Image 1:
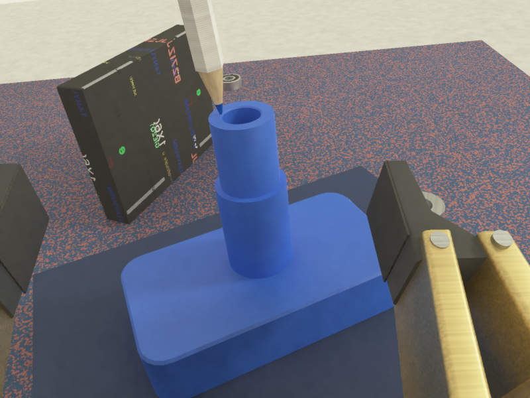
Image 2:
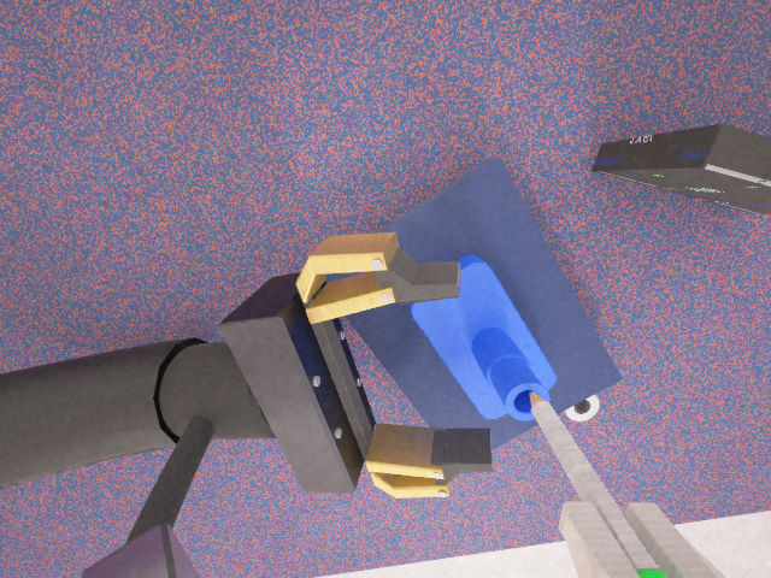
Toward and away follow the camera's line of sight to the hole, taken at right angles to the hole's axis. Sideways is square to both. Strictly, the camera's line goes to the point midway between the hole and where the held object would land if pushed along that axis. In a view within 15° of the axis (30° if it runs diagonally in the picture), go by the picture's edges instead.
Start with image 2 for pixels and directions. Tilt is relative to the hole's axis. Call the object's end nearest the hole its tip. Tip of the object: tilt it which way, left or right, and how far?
2° to the left
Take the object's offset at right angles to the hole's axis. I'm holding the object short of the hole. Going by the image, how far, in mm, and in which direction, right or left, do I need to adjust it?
4 mm, left
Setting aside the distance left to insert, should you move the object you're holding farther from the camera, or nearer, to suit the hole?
Farther
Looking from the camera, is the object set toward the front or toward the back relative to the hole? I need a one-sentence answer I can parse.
It is set toward the front.
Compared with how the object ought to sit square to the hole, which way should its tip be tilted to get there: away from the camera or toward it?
Toward it
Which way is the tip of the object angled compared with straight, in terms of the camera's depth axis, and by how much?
Away from the camera, 4°
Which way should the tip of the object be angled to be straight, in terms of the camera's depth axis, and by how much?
Toward the camera, 4°
